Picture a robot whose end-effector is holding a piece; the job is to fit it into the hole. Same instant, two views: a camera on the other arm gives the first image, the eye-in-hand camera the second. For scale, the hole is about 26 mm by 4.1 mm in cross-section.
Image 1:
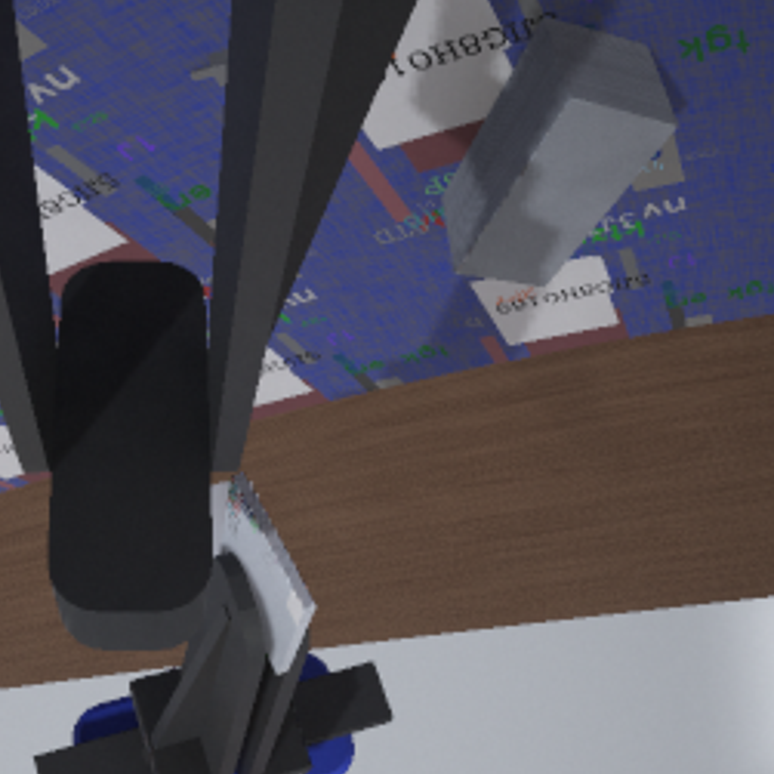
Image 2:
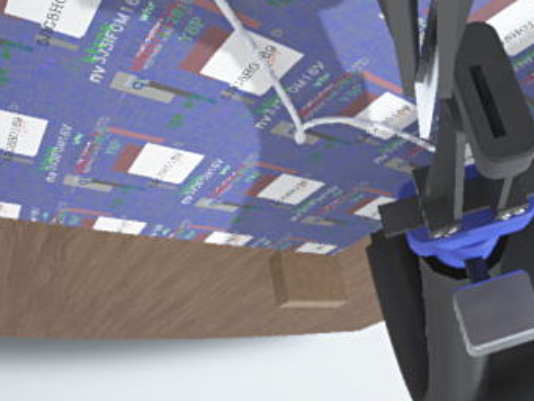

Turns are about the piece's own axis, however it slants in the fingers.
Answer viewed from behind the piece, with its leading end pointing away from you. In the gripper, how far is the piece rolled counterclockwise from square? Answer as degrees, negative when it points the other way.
-8
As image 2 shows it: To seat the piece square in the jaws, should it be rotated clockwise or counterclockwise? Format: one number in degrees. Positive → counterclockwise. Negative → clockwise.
8
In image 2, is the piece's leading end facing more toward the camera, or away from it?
Away
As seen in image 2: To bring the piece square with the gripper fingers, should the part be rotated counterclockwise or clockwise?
Counterclockwise
